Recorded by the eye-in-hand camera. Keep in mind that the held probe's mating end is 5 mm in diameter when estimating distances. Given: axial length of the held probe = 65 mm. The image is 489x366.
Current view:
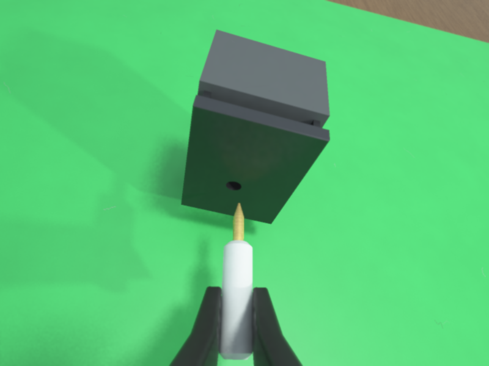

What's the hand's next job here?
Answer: Tilt the held probe's back end 6° left and 6° toward the camera, pivoting on its tip. Move the held probe 3.9 mm left and 1.7 mm toward the camera. Then slide it straight in.
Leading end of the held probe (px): (239, 203)
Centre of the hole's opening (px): (233, 185)
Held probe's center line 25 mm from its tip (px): (237, 254)
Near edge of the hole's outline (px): (234, 181)
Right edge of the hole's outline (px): (241, 187)
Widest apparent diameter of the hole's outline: 16 px
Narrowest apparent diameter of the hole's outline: 9 px
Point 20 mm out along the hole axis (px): (227, 221)
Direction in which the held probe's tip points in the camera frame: [0.01, -0.87, 0.49]
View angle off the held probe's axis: 65°
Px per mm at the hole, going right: 2.0
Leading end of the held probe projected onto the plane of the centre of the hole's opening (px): (241, 189)
